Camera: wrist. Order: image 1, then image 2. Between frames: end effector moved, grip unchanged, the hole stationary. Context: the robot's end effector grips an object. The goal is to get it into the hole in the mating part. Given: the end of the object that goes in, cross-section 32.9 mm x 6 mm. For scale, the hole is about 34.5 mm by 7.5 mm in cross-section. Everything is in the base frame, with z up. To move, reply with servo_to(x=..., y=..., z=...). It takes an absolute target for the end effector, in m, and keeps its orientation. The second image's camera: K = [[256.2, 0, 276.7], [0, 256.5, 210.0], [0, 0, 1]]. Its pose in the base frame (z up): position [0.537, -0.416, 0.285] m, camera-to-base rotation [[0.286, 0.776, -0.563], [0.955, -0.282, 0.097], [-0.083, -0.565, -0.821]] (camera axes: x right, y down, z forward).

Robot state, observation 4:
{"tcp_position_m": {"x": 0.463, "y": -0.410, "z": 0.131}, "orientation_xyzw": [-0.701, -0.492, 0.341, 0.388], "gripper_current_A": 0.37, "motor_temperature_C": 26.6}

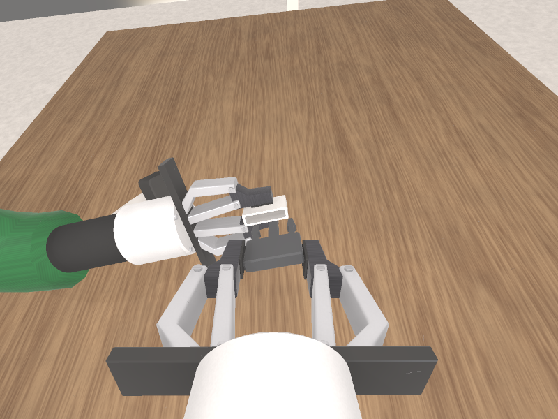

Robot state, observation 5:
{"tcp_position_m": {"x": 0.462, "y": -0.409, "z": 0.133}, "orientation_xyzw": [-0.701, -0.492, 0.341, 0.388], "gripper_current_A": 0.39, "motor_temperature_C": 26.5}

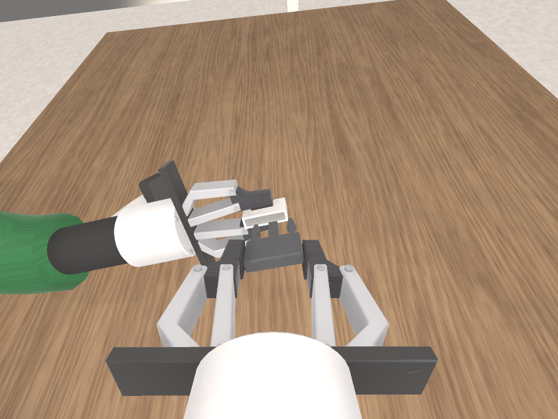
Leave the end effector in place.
servo_to(x=0.462, y=-0.409, z=0.133)

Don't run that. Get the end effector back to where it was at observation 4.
servo_to(x=0.463, y=-0.410, z=0.131)
